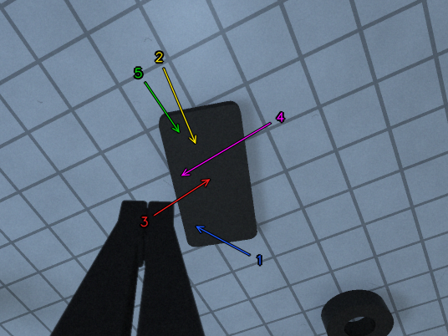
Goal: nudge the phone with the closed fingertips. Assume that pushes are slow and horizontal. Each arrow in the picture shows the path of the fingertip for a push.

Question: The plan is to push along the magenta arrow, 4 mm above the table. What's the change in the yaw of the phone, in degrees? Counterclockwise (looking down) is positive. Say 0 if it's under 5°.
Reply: 42
